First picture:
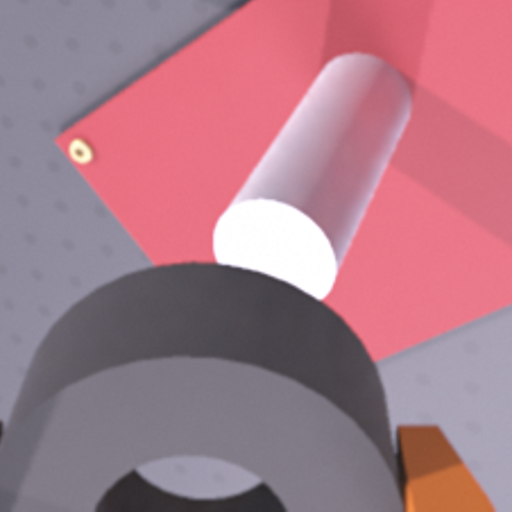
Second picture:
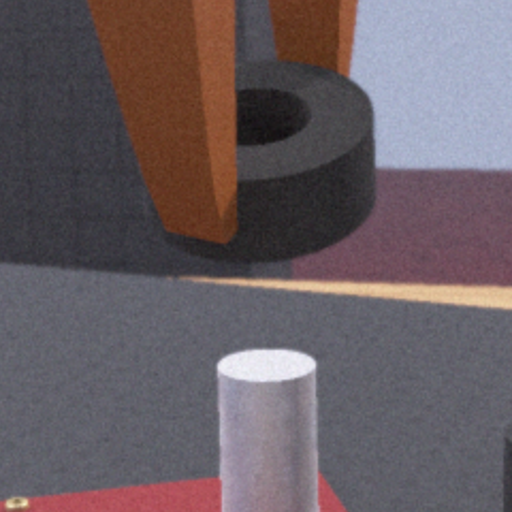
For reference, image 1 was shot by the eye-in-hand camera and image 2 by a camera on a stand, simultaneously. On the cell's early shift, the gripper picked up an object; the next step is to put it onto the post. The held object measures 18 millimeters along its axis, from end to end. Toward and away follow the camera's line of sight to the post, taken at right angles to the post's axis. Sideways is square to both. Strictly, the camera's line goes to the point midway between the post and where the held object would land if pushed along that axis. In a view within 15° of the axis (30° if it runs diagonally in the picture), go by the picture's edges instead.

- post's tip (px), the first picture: (273, 256)
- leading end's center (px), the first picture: (204, 424)
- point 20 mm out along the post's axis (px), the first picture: (223, 343)
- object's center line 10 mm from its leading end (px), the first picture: (197, 486)
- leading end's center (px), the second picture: (260, 196)
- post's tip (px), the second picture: (266, 364)
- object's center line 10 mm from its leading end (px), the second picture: (256, 152)
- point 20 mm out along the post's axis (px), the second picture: (264, 267)
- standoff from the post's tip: 35.0 mm
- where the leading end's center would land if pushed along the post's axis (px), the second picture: (264, 371)
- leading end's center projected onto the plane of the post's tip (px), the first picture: (296, 253)
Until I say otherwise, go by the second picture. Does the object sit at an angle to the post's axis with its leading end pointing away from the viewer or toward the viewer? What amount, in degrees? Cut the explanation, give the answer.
20 deg away
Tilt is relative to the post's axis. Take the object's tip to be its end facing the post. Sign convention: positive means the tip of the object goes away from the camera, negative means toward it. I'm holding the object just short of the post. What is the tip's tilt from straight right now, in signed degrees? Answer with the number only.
20
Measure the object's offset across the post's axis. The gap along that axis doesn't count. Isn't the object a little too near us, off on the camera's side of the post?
Yes
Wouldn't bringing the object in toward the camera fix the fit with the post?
No
